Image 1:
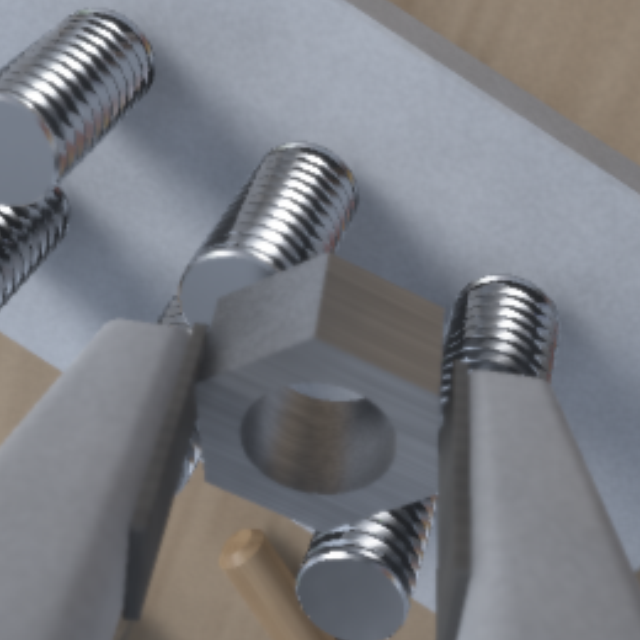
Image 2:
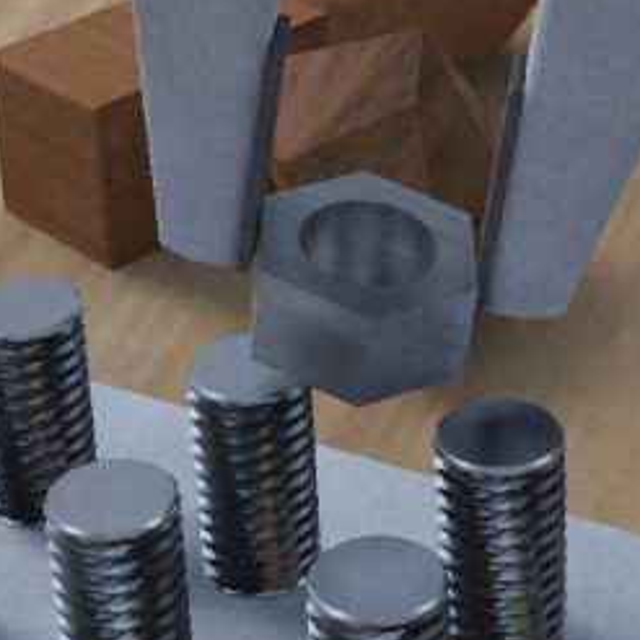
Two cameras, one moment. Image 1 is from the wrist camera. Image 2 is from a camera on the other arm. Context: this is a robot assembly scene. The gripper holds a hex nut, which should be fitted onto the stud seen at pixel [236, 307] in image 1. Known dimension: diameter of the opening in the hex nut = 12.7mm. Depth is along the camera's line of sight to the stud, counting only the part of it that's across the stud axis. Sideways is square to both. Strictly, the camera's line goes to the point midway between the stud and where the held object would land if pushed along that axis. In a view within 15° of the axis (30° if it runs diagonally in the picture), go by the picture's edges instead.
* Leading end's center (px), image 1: (332,348)
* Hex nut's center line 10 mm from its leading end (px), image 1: (318,438)
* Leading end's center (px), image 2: (355,330)
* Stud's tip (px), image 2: (248,365)
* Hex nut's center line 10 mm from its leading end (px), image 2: (368,244)
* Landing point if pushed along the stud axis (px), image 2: (356,362)
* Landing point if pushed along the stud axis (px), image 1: (342,326)

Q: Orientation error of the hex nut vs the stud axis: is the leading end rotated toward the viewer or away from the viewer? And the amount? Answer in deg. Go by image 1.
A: Toward, 3.8°

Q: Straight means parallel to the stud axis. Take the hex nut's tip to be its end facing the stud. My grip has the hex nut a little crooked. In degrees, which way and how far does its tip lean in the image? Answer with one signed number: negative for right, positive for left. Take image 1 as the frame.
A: 11.3°

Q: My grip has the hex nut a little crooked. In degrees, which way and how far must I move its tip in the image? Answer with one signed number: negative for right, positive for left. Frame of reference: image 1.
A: -11.3°

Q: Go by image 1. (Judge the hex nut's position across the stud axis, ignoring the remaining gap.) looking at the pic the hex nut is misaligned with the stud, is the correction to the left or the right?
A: to the left

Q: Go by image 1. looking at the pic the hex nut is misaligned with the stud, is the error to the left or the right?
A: to the right

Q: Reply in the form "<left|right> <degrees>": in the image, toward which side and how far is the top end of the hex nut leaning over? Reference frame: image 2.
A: right 8.6
